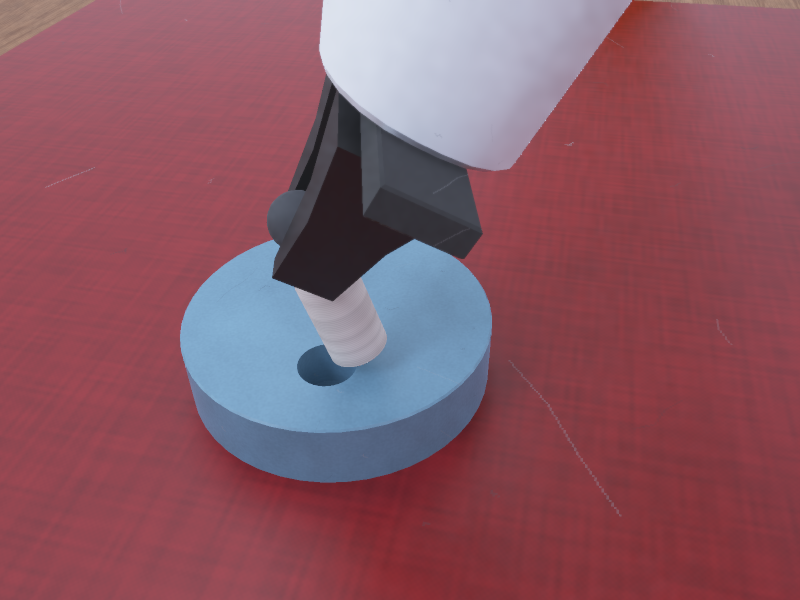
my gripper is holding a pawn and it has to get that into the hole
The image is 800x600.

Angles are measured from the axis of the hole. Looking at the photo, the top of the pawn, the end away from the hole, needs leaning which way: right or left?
right
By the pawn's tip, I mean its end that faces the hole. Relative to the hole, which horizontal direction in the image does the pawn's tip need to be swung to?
Left
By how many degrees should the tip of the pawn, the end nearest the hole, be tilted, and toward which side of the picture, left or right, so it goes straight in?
17° to the left
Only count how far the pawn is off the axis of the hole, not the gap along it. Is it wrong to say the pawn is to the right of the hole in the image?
No
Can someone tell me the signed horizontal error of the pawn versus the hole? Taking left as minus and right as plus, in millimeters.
+8.4 mm
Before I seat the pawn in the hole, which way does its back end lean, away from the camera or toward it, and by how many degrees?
Away from the camera, by 2 degrees.
